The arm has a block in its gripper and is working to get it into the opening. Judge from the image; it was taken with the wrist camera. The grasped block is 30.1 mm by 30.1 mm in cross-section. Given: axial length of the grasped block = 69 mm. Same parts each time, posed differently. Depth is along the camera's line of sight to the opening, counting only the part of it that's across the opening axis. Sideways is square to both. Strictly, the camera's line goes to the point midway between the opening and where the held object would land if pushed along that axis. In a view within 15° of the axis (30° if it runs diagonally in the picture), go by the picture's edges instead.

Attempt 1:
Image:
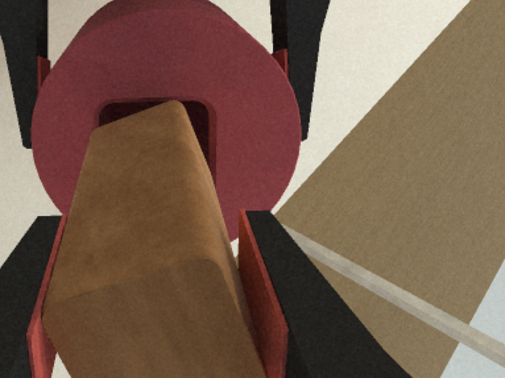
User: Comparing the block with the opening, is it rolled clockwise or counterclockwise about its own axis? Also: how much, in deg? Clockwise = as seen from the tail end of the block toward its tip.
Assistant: counterclockwise, 19.9 deg
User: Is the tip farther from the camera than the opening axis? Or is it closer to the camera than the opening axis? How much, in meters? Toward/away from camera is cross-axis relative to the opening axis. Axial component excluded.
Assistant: farther, 0.0003 m
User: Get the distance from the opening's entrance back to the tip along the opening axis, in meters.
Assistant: 0.0001 m

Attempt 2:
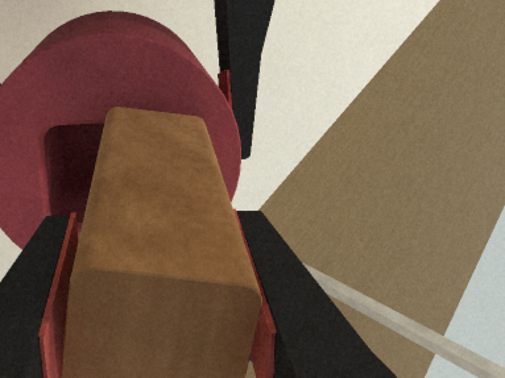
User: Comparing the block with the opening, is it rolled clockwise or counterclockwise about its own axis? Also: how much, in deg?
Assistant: clockwise, 9.1 deg
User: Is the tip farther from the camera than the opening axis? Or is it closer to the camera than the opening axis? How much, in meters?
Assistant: closer, 0.0068 m
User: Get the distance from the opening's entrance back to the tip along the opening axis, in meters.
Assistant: 0.0014 m

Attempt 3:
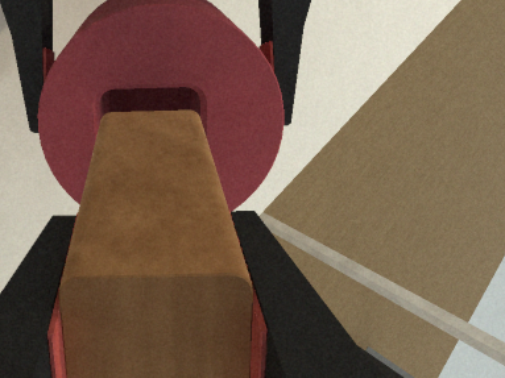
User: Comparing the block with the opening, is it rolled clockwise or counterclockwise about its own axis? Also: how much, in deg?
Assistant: 0.0 deg
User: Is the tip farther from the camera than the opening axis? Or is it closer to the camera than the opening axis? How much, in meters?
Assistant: 0.0000 m
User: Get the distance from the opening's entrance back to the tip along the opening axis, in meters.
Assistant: 0.0139 m

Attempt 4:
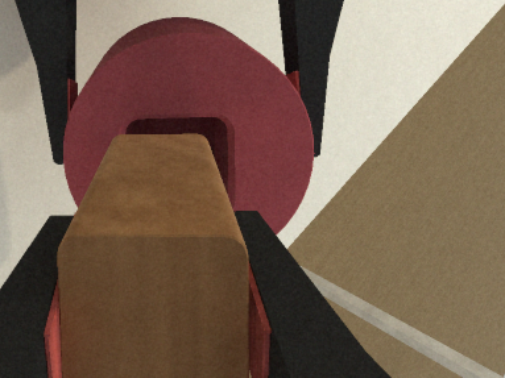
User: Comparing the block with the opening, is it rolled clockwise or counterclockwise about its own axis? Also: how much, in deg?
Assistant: clockwise, 0.9 deg
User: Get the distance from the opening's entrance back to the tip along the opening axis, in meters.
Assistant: 0.0097 m

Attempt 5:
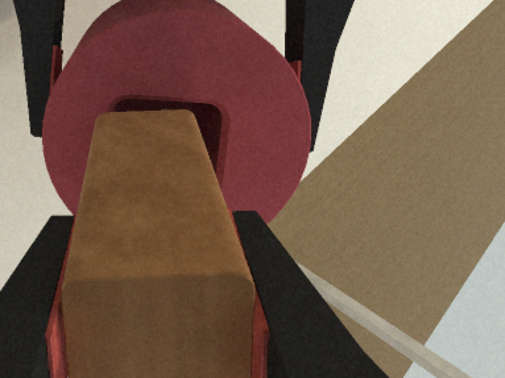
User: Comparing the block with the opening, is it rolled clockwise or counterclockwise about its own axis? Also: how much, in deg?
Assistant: counterclockwise, 5.6 deg
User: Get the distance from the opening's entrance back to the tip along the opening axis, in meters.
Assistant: 0.0005 m

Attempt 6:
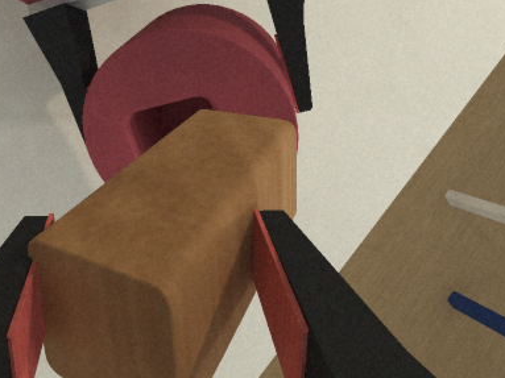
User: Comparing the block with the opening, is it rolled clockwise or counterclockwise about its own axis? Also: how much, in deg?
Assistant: clockwise, 14.9 deg
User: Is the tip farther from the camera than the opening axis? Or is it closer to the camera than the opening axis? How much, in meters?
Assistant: closer, 0.0185 m
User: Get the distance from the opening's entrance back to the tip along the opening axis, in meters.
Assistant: 0.0340 m

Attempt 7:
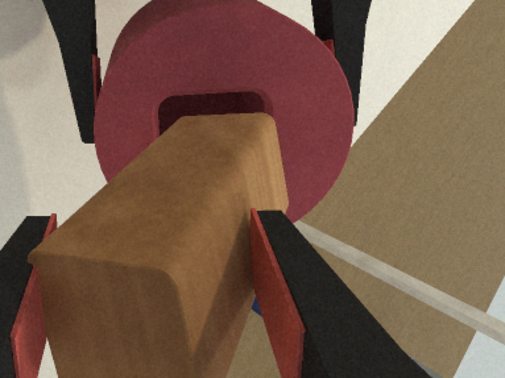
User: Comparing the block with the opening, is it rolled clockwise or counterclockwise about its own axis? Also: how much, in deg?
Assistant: counterclockwise, 9.5 deg
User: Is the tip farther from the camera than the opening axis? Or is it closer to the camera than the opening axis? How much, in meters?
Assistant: farther, 0.0015 m
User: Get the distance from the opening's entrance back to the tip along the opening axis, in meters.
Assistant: 0.0107 m

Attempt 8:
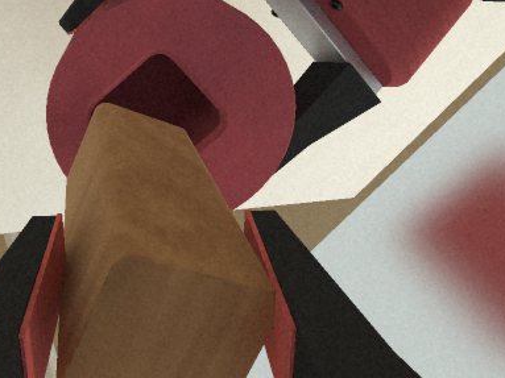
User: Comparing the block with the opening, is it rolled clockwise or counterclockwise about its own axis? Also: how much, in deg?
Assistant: counterclockwise, 25.5 deg
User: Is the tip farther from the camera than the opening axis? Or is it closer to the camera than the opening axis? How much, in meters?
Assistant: farther, 0.0070 m
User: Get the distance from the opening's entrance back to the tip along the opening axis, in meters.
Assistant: 0.0118 m
